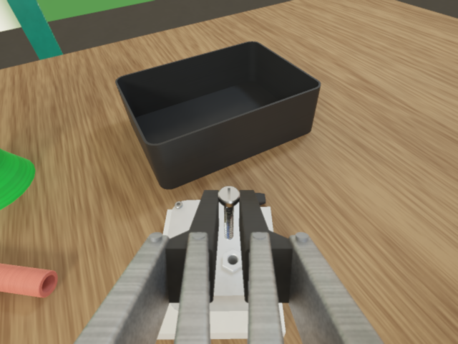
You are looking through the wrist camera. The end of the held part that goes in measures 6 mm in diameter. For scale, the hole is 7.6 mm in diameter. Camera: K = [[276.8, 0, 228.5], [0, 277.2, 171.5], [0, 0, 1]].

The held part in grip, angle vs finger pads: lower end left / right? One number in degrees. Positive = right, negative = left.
0
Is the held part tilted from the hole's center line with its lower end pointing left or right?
left
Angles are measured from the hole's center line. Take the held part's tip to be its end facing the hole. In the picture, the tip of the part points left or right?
left
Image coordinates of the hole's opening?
(232, 259)
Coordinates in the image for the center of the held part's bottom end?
(229, 236)
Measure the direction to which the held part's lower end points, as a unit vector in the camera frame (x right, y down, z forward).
[0.00, 0.68, 0.73]
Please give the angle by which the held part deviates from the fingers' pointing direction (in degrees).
59°
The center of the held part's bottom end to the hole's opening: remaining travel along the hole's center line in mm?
33 mm
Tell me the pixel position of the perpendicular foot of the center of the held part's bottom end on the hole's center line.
(230, 236)
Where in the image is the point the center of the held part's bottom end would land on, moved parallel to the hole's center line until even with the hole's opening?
(231, 259)
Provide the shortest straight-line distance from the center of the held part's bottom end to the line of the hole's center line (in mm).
1 mm
